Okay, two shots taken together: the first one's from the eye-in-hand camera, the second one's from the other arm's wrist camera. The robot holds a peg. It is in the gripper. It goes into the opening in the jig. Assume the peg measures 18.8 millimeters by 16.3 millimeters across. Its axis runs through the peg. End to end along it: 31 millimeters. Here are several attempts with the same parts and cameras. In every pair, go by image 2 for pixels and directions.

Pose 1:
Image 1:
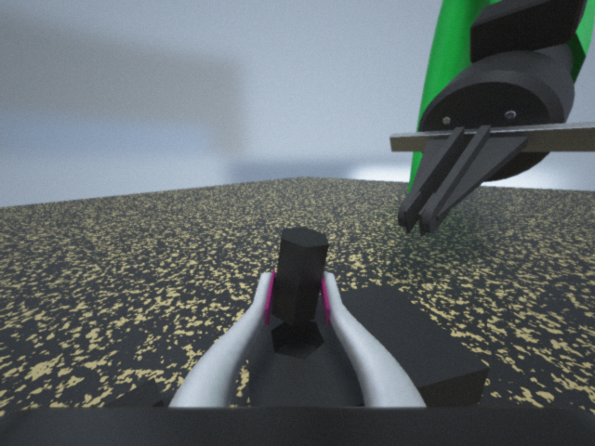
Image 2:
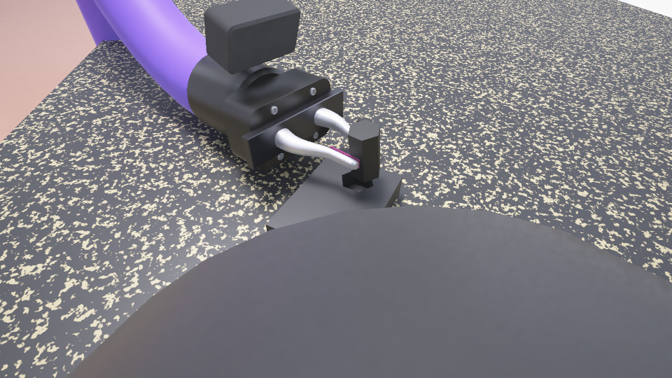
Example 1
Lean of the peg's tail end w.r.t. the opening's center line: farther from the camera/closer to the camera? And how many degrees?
closer, 6°
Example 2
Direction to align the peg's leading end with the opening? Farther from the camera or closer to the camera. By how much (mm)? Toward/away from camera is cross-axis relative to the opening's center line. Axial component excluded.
farther, 1.4 mm
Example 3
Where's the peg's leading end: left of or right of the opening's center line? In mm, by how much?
right, 4.8 mm
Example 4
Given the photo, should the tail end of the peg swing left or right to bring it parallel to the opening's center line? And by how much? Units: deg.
right, 7°
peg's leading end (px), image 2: (366, 171)
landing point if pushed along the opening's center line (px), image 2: (364, 182)
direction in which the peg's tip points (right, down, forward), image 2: [0.10, 0.68, 0.72]

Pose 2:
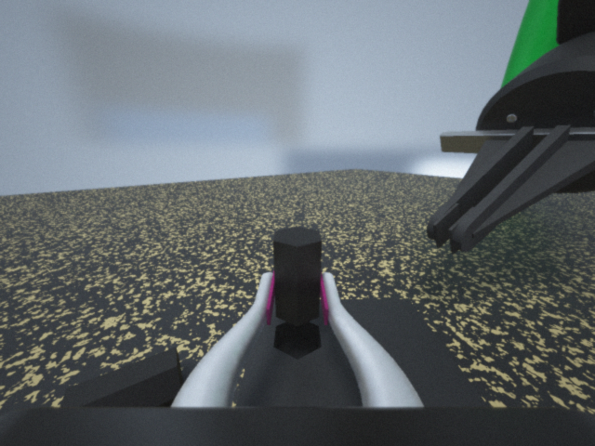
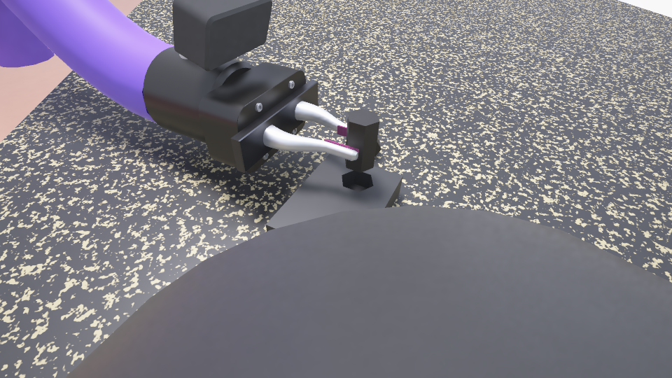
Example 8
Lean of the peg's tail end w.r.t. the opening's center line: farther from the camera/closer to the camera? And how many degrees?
0°
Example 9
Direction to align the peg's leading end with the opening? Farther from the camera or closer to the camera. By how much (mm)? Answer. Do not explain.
0.0 mm
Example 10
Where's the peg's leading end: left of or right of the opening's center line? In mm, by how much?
0.0 mm
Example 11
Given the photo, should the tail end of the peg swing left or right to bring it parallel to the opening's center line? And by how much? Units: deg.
0°
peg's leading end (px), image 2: (359, 162)
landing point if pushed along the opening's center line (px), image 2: (357, 180)
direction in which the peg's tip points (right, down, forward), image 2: [-0.03, 0.75, 0.66]

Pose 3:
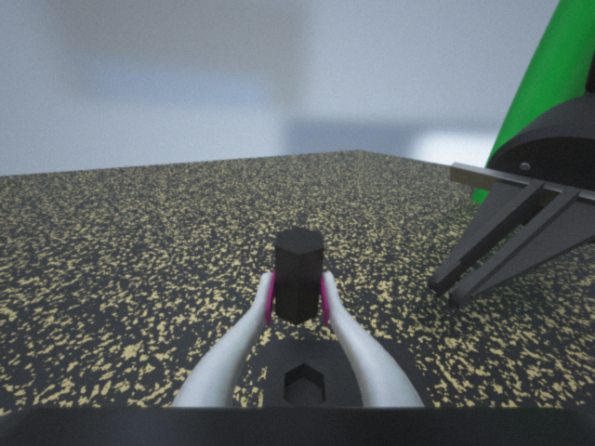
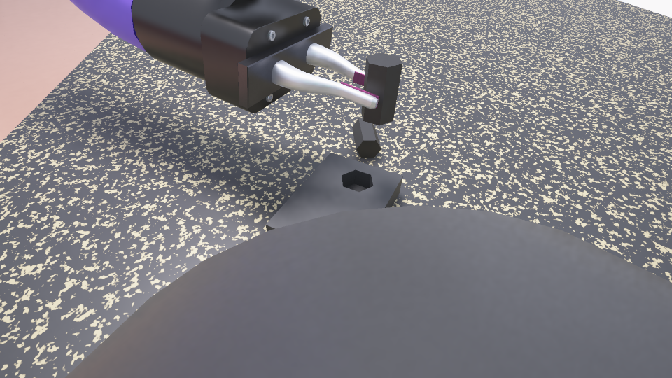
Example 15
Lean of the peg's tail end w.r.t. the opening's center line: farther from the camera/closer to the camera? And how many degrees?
0°
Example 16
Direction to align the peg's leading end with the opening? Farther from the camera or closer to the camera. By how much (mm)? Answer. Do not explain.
closer, 3.3 mm
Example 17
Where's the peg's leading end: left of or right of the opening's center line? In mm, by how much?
right, 7.4 mm
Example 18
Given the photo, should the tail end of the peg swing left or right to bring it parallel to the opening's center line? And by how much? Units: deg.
0°
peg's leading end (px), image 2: (377, 116)
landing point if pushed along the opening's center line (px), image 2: (369, 178)
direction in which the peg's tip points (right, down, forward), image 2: [-0.03, 0.75, 0.66]

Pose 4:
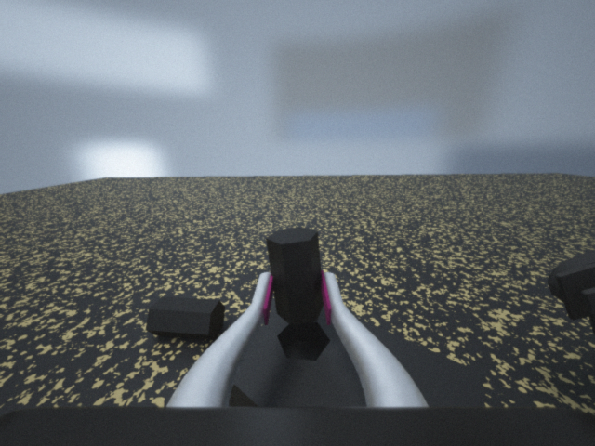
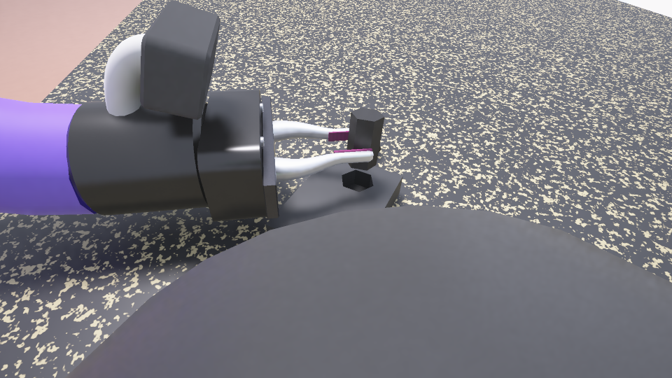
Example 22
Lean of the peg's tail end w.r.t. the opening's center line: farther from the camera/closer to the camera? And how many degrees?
farther, 6°
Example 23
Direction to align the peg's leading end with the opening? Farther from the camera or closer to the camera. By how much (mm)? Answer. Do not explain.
closer, 1.5 mm
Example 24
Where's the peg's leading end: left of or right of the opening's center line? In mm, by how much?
right, 1.1 mm
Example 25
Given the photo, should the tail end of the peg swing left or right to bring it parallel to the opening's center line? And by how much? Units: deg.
left, 2°
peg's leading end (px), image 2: (360, 162)
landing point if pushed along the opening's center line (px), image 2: (359, 179)
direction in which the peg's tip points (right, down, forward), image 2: [-0.08, 0.81, 0.59]

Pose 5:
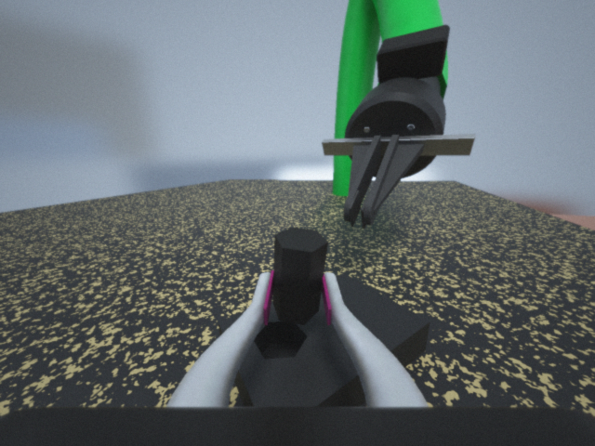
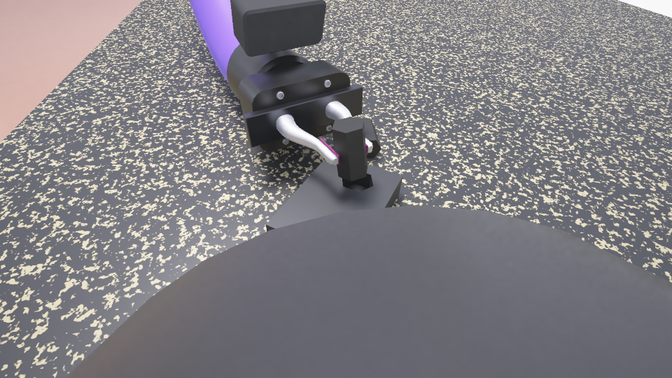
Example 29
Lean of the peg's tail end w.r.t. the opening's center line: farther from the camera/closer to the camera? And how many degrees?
farther, 3°
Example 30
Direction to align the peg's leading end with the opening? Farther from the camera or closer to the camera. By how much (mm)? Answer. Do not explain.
farther, 6.6 mm
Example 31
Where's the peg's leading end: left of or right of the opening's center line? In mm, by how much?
left, 3.0 mm
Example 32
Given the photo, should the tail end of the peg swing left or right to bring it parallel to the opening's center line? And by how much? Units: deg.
right, 9°
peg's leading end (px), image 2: (353, 172)
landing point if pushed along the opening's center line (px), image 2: (351, 186)
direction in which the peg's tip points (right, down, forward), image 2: [0.12, 0.79, 0.61]
